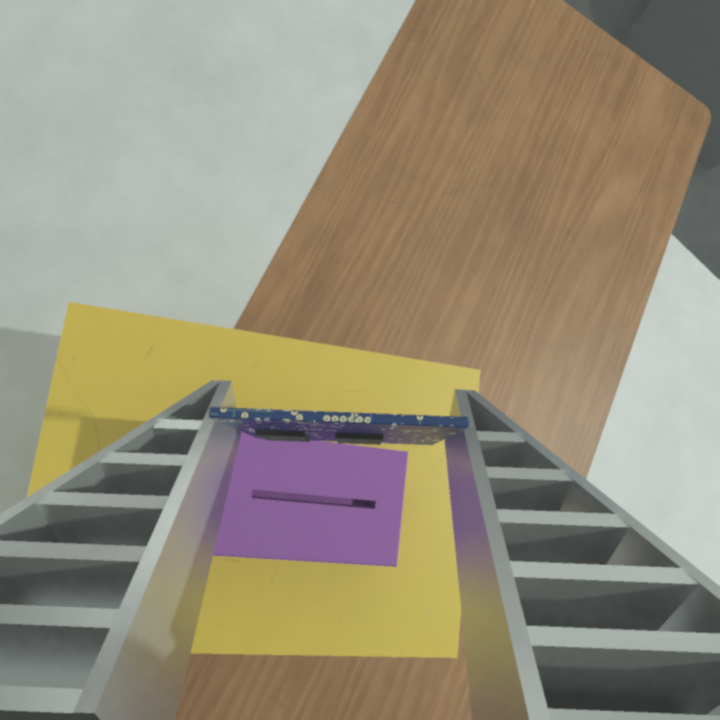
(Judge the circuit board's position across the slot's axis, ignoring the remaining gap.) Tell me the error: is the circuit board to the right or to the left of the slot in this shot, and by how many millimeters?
To the left, 3 millimeters
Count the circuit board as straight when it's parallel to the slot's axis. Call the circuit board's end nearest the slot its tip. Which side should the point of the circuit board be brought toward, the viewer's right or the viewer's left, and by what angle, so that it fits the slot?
The viewer's left, 15°
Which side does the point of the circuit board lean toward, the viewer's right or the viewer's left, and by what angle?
The viewer's right, 15°
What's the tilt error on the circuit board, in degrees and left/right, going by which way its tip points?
15° right
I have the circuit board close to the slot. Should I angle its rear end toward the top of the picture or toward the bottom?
Bottom
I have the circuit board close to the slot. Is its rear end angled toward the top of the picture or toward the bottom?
Top
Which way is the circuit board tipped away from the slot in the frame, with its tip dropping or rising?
dropping
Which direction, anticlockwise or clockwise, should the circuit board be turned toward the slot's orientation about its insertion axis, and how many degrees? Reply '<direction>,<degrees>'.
clockwise,4
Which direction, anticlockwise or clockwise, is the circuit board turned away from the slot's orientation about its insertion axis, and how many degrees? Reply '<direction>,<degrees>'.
anticlockwise,4
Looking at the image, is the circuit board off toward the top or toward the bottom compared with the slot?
It's off toward the top of the image.
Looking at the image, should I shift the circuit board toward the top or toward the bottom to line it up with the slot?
Shift it toward the bottom of the image.
